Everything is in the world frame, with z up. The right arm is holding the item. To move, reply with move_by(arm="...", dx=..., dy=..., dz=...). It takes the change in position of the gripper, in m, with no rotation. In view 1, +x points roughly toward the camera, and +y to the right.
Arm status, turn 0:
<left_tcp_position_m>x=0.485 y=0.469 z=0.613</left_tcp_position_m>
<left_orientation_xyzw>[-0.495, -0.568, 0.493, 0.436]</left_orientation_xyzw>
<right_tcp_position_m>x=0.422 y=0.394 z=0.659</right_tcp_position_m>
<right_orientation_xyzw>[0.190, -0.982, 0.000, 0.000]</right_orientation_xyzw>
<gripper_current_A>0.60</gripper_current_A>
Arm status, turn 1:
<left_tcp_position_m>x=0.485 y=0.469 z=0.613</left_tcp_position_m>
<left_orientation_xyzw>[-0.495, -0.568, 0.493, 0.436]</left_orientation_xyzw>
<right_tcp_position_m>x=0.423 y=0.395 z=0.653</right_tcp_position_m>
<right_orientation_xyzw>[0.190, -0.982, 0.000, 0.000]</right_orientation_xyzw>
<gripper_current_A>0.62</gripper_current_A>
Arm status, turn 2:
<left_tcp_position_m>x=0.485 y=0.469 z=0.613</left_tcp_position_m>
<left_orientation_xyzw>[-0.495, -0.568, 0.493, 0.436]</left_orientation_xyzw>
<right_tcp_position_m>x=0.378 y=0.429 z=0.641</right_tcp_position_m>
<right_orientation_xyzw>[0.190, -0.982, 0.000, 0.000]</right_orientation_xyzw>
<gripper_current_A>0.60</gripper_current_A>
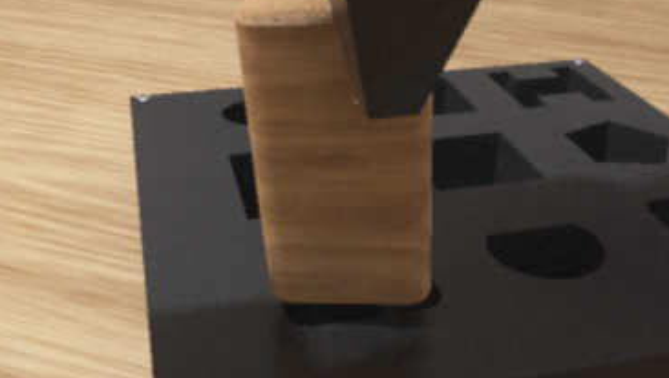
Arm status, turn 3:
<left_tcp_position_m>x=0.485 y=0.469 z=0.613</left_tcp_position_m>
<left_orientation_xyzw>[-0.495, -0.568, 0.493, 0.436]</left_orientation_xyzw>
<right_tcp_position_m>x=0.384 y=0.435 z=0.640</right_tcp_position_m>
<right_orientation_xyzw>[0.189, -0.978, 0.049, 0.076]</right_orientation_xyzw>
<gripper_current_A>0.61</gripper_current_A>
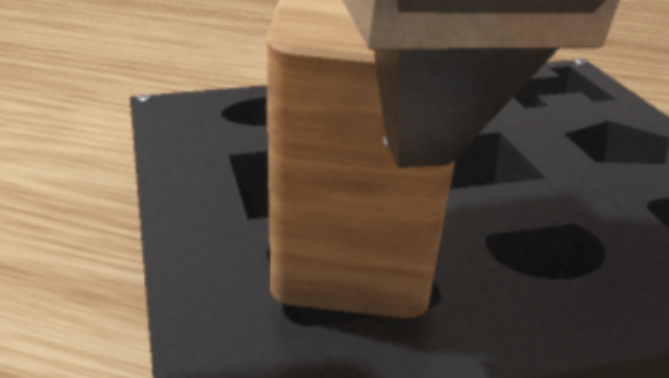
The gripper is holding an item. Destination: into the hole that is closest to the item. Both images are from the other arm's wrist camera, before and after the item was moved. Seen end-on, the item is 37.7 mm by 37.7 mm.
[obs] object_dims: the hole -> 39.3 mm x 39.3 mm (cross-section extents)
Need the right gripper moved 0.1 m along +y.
move_by(arm="right", dx=0.000, dy=0.100, dz=0.000)

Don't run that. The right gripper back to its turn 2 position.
move_by(arm="right", dx=-0.006, dy=-0.006, dz=0.001)
